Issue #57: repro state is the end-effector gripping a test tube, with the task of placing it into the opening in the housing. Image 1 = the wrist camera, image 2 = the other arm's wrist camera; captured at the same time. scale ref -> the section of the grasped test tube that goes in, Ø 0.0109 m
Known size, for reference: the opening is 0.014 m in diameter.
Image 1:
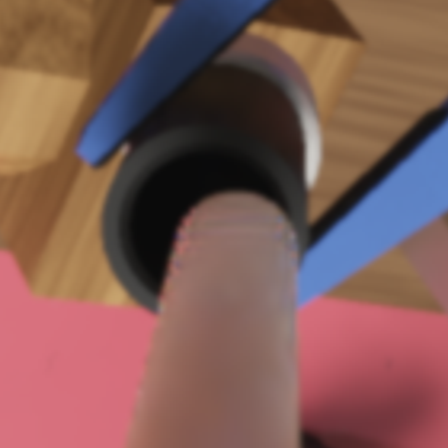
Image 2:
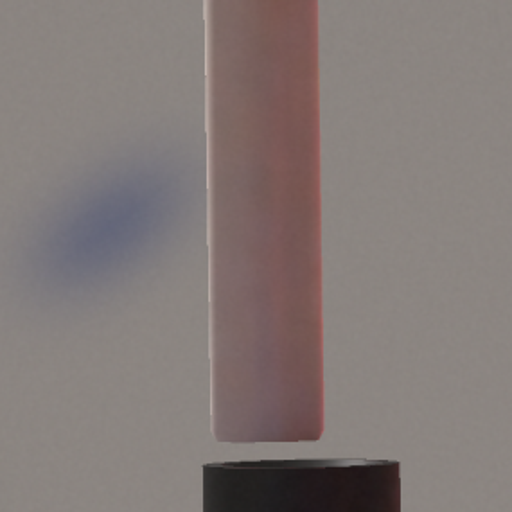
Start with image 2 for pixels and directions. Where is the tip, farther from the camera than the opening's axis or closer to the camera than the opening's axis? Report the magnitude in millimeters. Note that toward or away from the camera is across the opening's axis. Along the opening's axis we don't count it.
Closer, 1 mm
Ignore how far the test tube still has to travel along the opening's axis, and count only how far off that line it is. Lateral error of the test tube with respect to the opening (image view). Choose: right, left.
Left
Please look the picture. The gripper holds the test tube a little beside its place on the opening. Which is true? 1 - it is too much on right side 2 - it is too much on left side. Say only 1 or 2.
2
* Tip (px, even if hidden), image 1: (236, 249)
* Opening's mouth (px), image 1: (204, 227)
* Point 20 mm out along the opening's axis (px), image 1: (194, 275)
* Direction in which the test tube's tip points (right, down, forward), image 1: [0.07, -0.17, 0.98]
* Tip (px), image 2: (267, 440)
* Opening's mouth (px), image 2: (301, 463)
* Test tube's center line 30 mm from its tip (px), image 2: (263, 126)
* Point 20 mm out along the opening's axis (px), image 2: (298, 255)
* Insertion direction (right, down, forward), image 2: [0.01, 1.00, 0.02]
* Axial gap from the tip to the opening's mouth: 2 mm
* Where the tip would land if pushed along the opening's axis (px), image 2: (268, 464)
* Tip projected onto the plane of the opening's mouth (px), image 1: (237, 244)
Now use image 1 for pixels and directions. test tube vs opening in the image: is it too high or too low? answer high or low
low
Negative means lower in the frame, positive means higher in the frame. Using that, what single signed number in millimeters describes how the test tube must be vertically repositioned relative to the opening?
+1 mm
